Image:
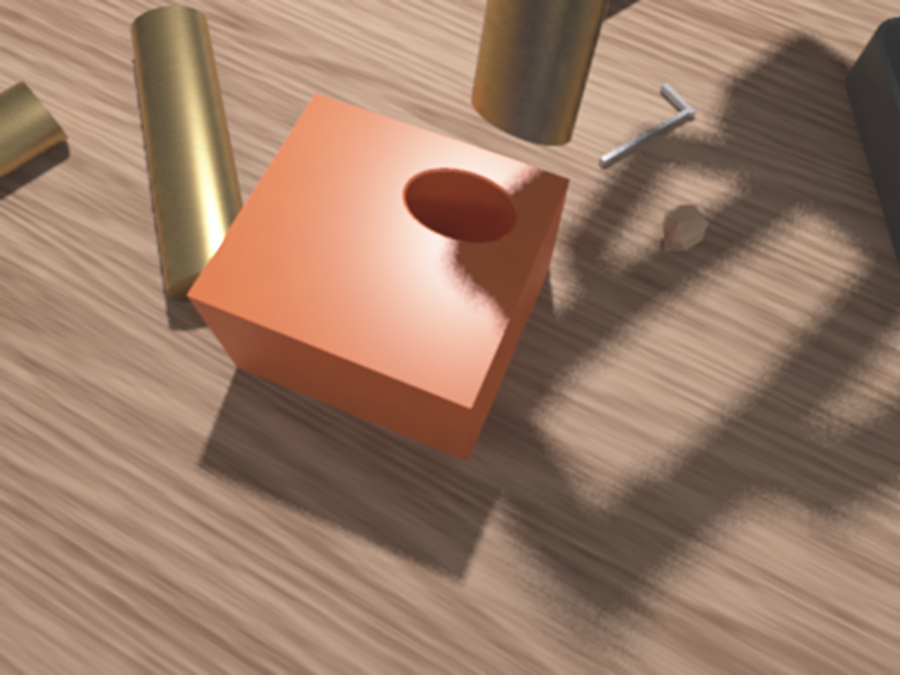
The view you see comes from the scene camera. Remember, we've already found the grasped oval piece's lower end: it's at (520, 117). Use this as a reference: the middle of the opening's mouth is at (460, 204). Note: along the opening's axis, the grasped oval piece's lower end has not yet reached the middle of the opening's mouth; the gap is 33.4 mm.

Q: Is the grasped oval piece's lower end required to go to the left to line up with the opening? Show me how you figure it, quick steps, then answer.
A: Tip at (520, 117), opening at (460, 204)
Gap along the axis ≈ 33.4 mm
Pushed straight in, it lands at (510, 198)
Its miss has a component of 49.8 px to the right
Scale that way ≈ 3.6 px/mm
Offset = 49.8 / 3.6 = 13.8 mm
Answer: Yes
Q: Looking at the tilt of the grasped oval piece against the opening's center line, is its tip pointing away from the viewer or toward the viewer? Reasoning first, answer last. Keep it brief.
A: Tip at (520, 117)
20 mm back along its center line: (538, 33)
If it were straight, that would be at (527, 53)
The difference has a component of 26.6 px away from the viewer
At about 3.45 px/mm, that's 26.6 / 3.45 = 7.7 mm
Its rear end leans asin(7.7 / 20) = 23° that way, so its tip points toward the viewer
Answer: Toward
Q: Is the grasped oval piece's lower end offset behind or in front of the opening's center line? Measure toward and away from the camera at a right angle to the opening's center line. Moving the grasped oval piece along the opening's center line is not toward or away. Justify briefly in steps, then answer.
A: Tip at (520, 117), opening at (460, 204)
Gap along the axis ≈ 33.4 mm
Pushed straight in, it lands at (510, 198)
Its miss has a component of 9.2 px away from the viewer
Scale that way ≈ 3.01 px/mm
Offset = 9.2 / 3.01 = 3.1 mm
Answer: Behind
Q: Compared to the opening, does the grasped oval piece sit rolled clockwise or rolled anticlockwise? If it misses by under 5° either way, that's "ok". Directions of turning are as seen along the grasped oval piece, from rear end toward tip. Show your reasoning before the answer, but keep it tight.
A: Across its tip, its midline runs from (479, 91) to (564, 144)
Matched to the opening, that would run from (464, 99) to (577, 134)
So it's rolled about 27° clockwise
Answer: Clockwise
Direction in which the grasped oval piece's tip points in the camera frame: [-0.13, 0.72, 0.68]
